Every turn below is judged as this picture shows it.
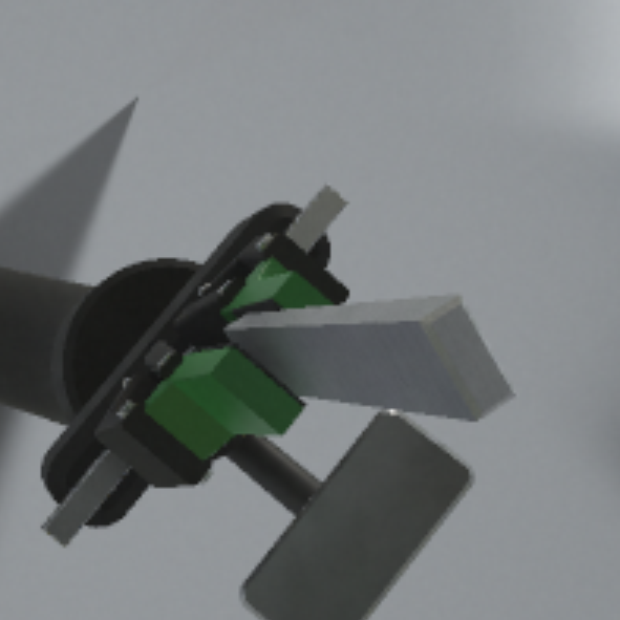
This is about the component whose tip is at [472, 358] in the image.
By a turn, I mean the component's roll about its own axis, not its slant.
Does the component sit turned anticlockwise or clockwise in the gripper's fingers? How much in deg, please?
Clockwise, 18°
